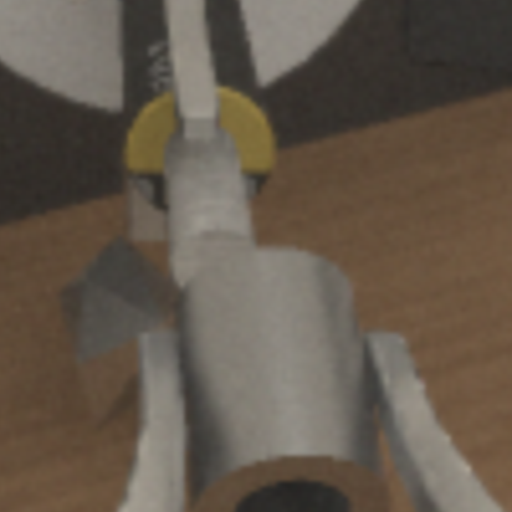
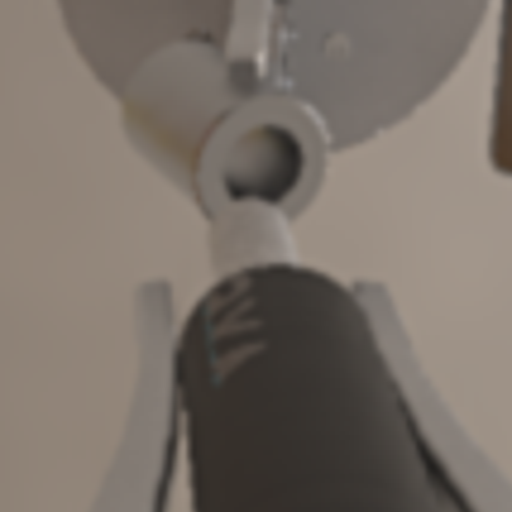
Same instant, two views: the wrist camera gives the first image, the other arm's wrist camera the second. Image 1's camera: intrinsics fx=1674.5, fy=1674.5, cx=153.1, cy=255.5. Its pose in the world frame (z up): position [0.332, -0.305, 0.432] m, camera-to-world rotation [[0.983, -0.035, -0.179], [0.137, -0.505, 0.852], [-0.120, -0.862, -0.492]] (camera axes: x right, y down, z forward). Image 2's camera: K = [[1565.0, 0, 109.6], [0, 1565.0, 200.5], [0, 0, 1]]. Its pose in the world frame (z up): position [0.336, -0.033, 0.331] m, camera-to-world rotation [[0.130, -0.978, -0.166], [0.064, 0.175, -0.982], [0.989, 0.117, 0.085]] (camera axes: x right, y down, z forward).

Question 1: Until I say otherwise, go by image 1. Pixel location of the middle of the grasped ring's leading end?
(263, 306)
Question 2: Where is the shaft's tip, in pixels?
(216, 267)
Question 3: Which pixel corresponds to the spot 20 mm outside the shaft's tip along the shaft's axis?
(232, 383)
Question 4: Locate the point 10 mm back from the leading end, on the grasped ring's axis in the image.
(276, 401)
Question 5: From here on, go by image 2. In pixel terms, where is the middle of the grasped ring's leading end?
(263, 167)
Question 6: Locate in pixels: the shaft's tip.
(248, 237)
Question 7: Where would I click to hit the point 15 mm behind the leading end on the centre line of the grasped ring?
(204, 121)
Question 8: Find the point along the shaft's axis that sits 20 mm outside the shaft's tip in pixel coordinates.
(233, 169)
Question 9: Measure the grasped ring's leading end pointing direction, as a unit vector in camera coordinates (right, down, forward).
[0.34, 0.35, -0.87]
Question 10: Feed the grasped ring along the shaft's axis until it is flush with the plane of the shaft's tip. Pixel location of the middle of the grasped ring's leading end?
(274, 206)
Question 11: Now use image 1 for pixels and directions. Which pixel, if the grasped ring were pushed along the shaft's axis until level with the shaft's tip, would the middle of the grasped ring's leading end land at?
(251, 243)
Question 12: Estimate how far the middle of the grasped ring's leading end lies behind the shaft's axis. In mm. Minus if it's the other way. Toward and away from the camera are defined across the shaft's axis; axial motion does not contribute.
-2
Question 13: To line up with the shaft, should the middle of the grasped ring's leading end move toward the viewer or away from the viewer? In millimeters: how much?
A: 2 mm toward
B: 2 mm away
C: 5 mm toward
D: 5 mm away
B
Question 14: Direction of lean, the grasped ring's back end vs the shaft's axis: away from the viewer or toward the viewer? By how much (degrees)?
20 degrees away
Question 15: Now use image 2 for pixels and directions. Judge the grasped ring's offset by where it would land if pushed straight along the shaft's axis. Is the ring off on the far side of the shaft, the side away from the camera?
No
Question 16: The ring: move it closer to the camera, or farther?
Farther
